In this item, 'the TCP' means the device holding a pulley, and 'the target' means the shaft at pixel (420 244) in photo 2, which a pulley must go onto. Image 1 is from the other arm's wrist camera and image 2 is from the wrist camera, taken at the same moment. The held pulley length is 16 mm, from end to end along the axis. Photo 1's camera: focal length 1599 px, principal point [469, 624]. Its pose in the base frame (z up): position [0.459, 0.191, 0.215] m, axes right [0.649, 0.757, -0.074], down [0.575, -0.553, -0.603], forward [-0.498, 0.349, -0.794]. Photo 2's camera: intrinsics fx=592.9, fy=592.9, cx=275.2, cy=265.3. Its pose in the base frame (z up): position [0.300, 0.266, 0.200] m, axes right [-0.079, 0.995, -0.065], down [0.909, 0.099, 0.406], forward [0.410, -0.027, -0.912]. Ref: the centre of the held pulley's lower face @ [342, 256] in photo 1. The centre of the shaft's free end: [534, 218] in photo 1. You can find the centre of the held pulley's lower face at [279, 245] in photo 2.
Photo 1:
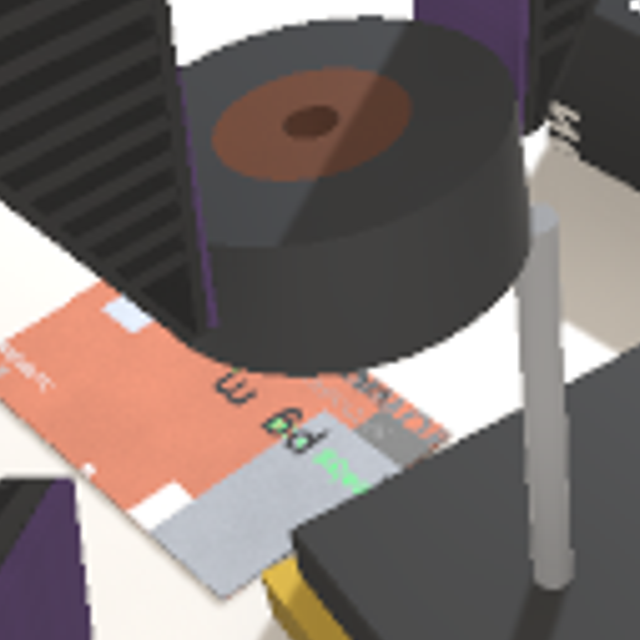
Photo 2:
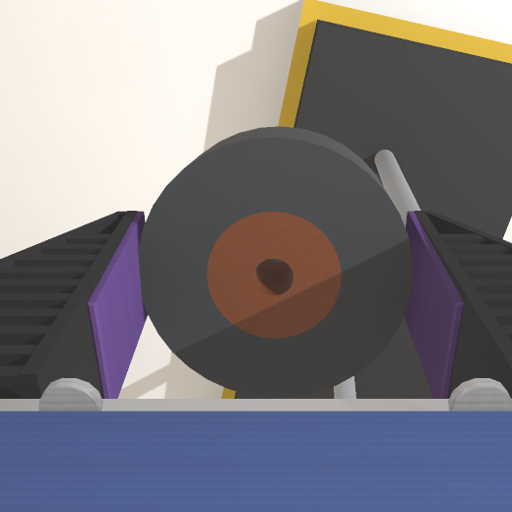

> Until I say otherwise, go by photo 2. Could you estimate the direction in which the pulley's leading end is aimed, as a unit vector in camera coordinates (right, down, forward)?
[0.06, -0.32, 0.95]
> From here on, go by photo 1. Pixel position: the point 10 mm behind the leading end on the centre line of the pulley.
[324, 176]
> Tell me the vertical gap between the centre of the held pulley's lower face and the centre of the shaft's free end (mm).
9.9
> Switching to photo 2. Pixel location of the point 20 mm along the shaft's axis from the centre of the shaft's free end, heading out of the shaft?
[439, 290]
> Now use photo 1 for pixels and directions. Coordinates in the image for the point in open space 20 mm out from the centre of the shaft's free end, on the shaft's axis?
[526, 71]
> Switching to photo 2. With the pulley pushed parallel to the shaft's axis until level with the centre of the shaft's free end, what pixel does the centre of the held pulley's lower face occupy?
[282, 226]
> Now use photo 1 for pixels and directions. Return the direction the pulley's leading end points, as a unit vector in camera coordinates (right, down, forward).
[0.13, 0.65, 0.74]
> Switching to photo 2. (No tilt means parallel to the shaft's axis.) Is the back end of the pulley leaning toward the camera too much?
Yes
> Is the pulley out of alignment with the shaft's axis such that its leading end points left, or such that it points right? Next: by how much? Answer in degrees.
1° left
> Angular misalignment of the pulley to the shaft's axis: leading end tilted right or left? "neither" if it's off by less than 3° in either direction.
neither
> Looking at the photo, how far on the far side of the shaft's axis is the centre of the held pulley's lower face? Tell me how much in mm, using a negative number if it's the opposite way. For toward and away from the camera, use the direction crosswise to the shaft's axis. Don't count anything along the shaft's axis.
-7.7
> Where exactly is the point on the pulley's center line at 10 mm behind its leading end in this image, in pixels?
[276, 263]
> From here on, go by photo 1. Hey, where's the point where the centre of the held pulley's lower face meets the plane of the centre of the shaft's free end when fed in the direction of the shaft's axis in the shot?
[354, 324]
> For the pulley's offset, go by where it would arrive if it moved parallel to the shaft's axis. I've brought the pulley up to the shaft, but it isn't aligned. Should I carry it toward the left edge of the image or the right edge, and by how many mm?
The right edge, 22.2 mm
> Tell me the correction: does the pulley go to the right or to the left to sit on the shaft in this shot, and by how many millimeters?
To the right, 22.2 millimeters
